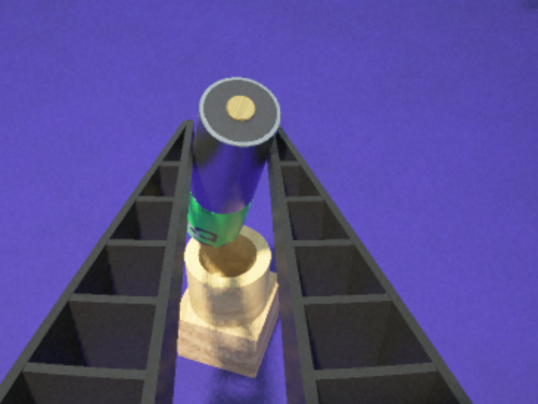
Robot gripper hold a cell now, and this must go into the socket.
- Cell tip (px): [213, 219]
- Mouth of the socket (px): [227, 254]
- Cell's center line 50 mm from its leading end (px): [230, 149]
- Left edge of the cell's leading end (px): [183, 219]
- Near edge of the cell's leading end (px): [213, 247]
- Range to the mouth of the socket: 22.9 cm
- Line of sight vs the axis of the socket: 40 degrees
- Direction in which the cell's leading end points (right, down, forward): [-0.12, 0.55, 0.83]
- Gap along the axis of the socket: 20.0 mm
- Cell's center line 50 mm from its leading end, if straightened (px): [208, 104]
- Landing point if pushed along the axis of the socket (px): [215, 255]
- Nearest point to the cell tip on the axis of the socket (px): [226, 218]
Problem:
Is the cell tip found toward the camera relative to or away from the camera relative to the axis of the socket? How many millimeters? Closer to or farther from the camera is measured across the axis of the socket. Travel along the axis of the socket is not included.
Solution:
Toward, 0.5 mm
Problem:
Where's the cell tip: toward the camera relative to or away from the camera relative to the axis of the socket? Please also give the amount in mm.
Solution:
Toward, 0.5 mm
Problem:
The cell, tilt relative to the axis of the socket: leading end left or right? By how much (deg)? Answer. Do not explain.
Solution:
Left, 7 degrees
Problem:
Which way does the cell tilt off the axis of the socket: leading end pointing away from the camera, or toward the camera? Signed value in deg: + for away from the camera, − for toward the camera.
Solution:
20
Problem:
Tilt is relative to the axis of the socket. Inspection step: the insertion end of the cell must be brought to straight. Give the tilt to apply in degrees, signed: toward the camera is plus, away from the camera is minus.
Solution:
20°
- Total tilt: 21 degrees
